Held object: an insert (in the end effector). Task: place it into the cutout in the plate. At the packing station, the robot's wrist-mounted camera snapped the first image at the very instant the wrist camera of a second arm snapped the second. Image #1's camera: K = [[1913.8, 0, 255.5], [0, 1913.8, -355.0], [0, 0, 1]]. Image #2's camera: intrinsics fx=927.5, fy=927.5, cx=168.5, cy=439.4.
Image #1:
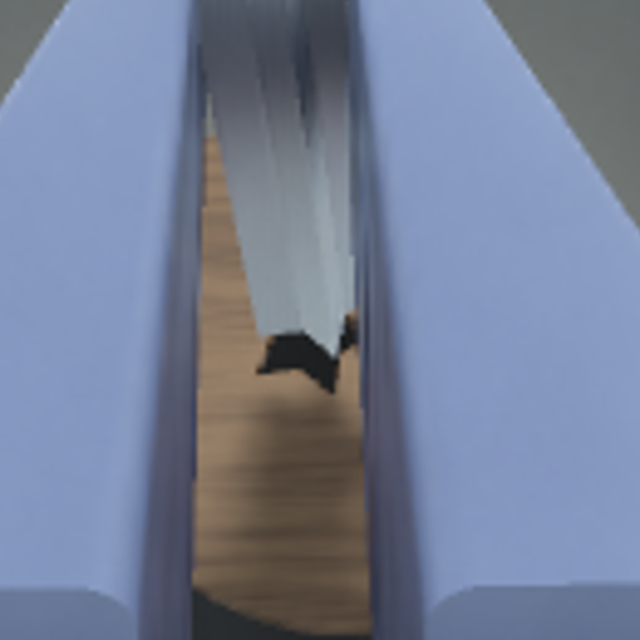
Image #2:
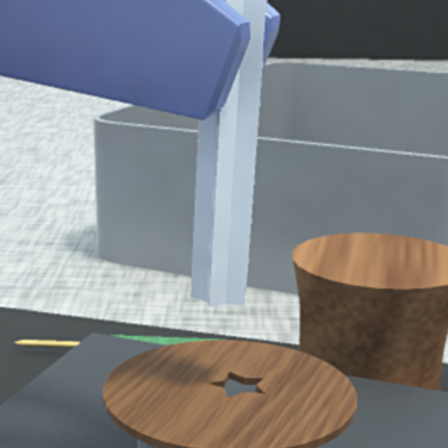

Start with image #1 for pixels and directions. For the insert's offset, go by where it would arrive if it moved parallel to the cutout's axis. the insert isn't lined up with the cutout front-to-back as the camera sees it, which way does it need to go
back, away from the camera

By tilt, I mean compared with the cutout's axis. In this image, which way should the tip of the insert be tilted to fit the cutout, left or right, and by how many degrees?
Left, 4 degrees

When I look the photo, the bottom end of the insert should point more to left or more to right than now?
left
